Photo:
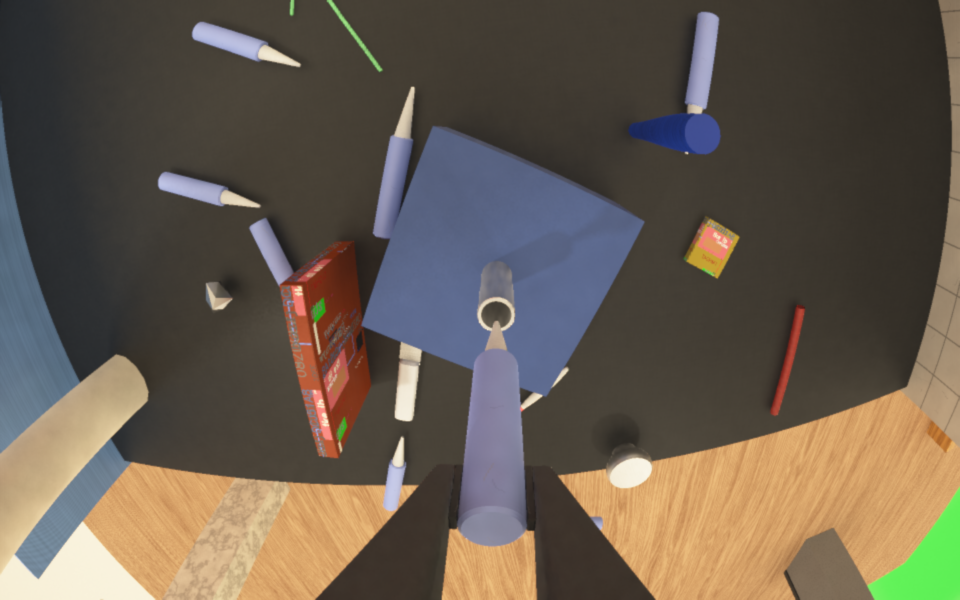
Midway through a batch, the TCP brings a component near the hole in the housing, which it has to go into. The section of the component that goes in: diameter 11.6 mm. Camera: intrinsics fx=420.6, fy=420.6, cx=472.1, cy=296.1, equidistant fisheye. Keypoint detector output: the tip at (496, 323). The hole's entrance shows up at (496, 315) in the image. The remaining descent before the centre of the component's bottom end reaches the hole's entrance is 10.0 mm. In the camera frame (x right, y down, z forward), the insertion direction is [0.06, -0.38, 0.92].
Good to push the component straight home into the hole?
Yes. It's lined up and straight, so slide it straight in.
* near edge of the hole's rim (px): (496, 301)
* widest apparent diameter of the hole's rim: 31 px
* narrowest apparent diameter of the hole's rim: 28 px
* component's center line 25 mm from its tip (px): (496, 350)
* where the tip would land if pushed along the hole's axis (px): (496, 313)
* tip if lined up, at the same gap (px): (496, 324)
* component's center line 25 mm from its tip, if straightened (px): (496, 350)
